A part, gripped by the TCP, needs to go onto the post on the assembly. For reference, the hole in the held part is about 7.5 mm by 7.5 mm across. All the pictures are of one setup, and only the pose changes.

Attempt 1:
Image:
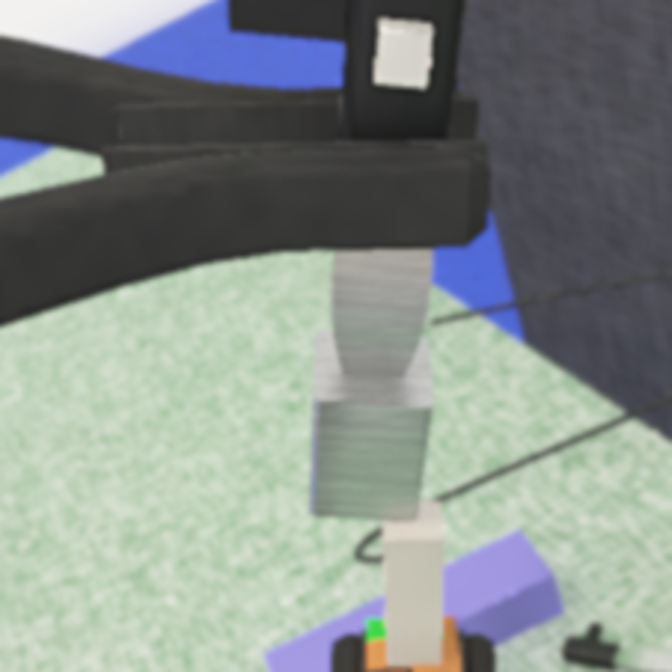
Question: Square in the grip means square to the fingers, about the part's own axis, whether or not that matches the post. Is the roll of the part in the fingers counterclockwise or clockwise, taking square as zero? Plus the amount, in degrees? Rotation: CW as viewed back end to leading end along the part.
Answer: 0.7° clockwise
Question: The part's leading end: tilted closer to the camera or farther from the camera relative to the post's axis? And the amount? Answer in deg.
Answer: 3.7° farther
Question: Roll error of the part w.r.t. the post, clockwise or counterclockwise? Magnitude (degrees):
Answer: 0.9° clockwise
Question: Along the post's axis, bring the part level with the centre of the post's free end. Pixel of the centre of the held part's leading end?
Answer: [363, 492]

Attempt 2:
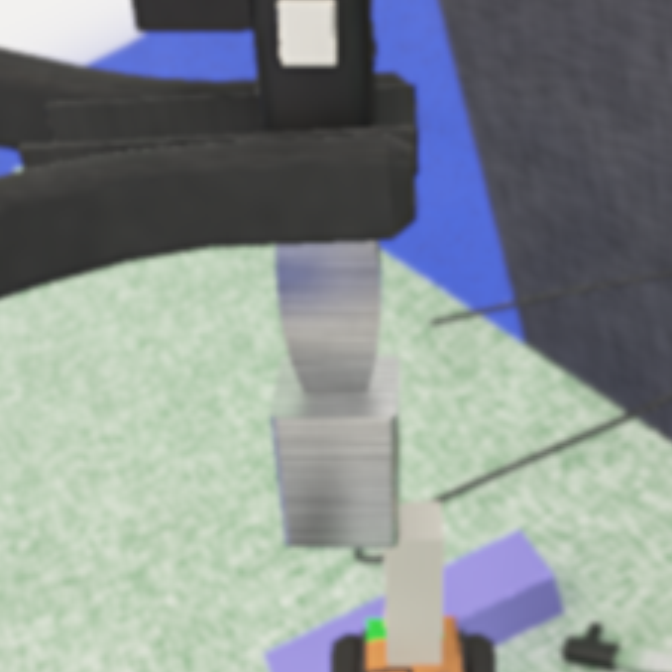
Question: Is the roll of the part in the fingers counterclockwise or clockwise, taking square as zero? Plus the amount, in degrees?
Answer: 0.0°
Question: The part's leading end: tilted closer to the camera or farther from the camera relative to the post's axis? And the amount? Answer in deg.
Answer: 2.6° closer
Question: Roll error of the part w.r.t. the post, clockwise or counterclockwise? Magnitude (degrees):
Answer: 3.8° clockwise
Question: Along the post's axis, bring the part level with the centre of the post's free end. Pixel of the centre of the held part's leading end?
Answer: [345, 532]

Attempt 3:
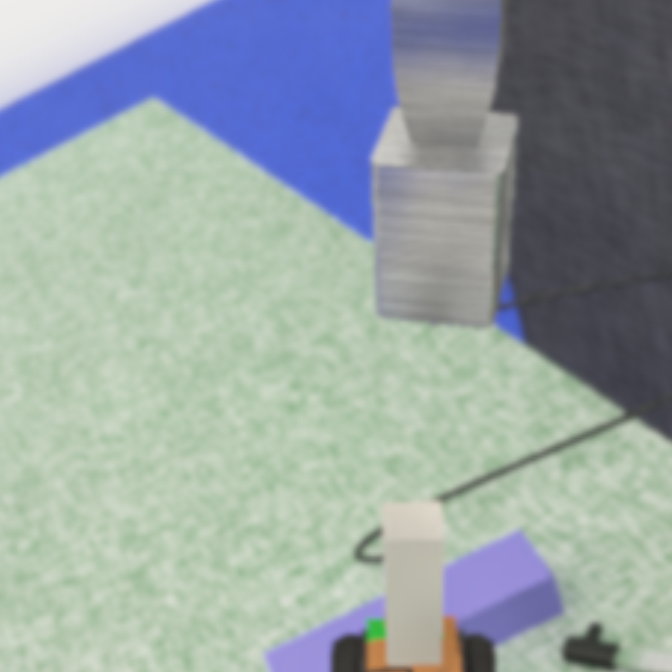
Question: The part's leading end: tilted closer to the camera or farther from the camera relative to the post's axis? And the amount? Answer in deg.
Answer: 3.2° farther
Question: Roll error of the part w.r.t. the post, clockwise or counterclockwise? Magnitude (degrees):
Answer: 13.0° clockwise
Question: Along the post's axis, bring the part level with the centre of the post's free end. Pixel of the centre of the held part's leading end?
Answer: [440, 462]

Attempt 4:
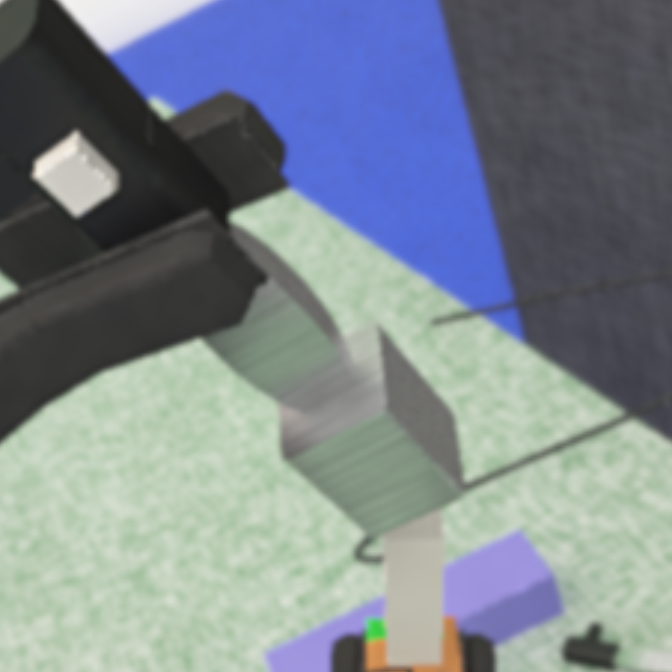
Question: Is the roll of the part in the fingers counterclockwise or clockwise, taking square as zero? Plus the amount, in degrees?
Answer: 14.6° counterclockwise
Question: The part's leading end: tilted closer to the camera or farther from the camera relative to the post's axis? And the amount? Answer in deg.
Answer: 15.6° farther
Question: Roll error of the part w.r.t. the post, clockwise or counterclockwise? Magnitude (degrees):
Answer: 0.8° clockwise
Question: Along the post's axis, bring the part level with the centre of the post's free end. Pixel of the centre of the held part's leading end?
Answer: [412, 520]
